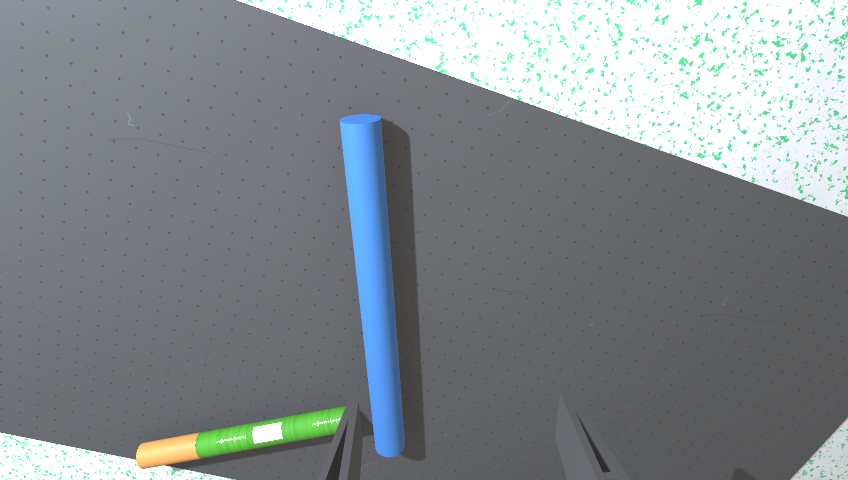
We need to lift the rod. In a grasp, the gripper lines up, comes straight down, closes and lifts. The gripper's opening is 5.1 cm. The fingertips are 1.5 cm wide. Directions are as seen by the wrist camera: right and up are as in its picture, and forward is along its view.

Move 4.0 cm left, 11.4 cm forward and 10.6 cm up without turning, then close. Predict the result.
It's held firmly, and lifts cleanly.

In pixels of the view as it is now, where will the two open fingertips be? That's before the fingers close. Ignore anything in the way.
(305, 115) and (413, 112)
